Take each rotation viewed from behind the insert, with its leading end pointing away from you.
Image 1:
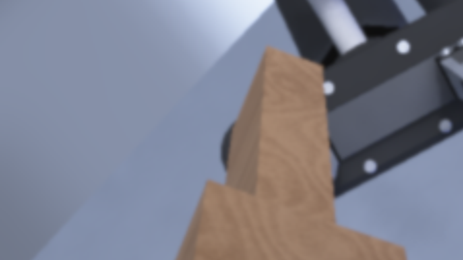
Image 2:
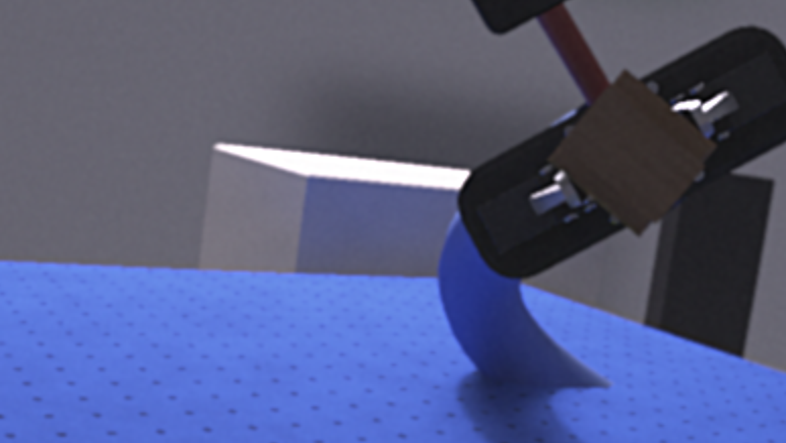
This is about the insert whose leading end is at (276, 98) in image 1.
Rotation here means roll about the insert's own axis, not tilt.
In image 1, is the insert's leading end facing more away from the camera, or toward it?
away
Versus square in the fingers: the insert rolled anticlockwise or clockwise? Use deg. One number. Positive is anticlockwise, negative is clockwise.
-22
